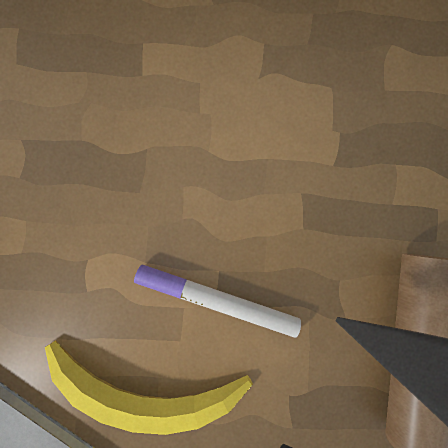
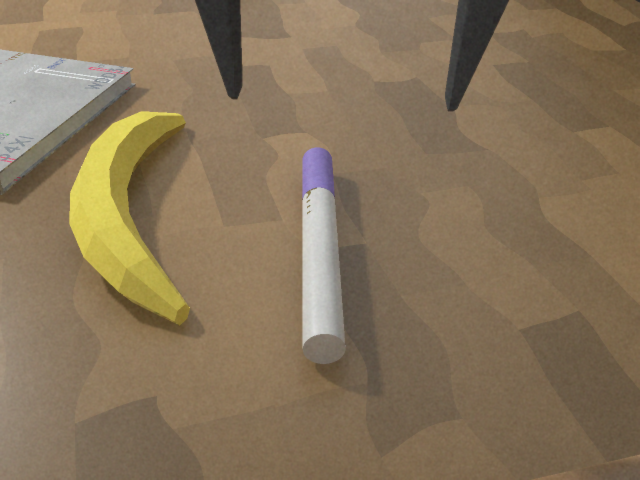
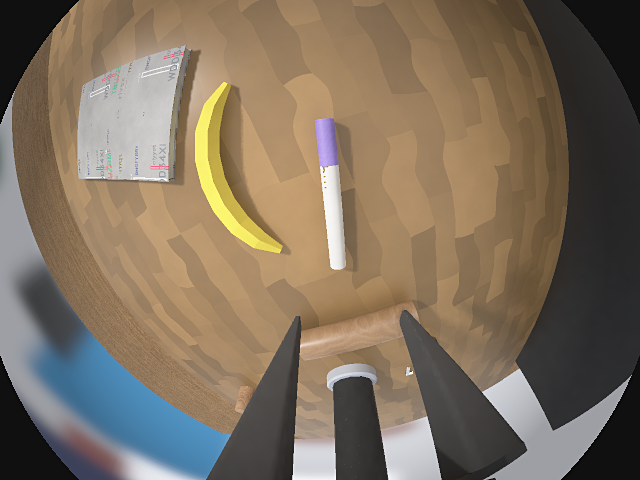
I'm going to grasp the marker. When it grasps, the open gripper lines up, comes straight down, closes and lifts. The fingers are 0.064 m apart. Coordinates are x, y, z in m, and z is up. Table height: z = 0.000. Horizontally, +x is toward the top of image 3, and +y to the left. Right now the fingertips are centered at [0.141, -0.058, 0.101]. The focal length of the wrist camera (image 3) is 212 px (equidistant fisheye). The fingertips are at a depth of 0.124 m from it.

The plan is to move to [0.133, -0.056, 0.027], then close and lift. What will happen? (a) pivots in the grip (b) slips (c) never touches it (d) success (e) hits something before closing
c

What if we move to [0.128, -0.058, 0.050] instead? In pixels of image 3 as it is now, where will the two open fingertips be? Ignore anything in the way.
[306, 288] and [380, 285]

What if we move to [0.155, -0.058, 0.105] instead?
[299, 310] and [407, 304]
